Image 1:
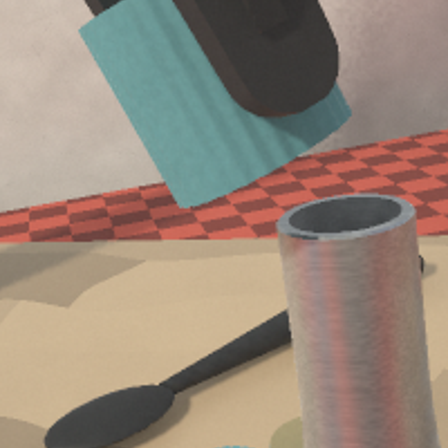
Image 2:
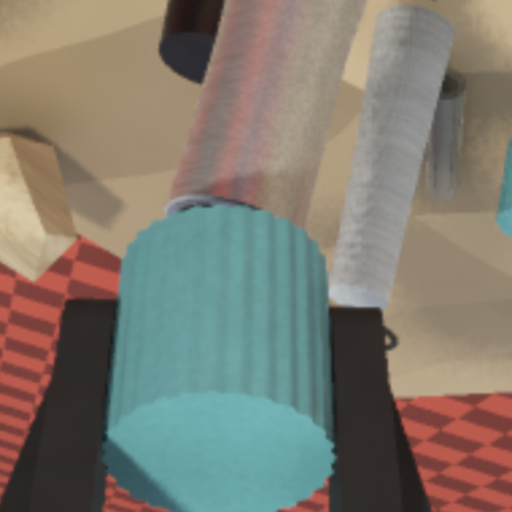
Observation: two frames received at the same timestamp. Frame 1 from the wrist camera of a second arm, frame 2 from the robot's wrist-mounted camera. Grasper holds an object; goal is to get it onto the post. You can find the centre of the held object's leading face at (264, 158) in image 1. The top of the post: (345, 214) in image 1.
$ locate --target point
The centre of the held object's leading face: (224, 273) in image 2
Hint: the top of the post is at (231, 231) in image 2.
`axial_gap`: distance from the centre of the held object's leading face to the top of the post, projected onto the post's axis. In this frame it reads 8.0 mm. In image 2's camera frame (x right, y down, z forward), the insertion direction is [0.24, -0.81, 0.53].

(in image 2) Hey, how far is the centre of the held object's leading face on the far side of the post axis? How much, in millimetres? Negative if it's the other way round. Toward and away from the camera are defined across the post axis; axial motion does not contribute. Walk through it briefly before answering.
Image 2: leading end at (224, 273), post at (231, 231)
Image 1: leading end at (264, 158), post at (345, 214)
Let g be the gap along the axis, d the offset away from image 2's camera, and s the offset to the right in image 2
s ≈ 0.5 mm
In image 2 it looks 4.2 mm out along the axis: 0.92 g + 0.38 d = 4.2
In image 1 it looks -7.8 mm across the axis (right is positive): 0.93 d - 0.36 s = -7.8
Solving: g = 7.9 mm, d = -8.2 mm
=> -8.2

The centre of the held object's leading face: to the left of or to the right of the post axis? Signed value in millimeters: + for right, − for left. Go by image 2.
0.5

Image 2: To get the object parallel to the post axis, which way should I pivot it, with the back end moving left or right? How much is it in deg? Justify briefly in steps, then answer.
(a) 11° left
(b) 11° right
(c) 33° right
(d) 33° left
Leading end at (224, 273)
20 mm back along its center line: (218, 451)
If it were straight, that would be at (170, 470)
The difference has a component of 40.3 px right
At about 10.92 px/mm, that's 40.3 / 10.92 = 3.7 mm
Its back end leans asin(3.7 / 20) = 11° that way, so its leading end points left
=> a

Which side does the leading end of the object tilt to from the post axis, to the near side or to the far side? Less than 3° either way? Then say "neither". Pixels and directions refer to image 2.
far side
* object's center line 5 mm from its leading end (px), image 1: (242, 117)
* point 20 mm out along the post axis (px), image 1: (324, 33)
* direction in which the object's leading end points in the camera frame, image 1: [0.47, 0.85, 0.22]
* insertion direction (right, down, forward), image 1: [0.12, 0.94, 0.32]
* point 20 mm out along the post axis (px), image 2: (182, 408)
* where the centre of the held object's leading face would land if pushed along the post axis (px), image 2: (243, 203)
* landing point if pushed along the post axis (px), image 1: (274, 228)

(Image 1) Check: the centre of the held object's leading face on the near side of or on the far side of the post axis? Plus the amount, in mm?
2.2 mm to the near side

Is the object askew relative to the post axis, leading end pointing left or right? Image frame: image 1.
right

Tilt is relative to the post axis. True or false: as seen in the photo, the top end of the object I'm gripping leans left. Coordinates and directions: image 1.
True
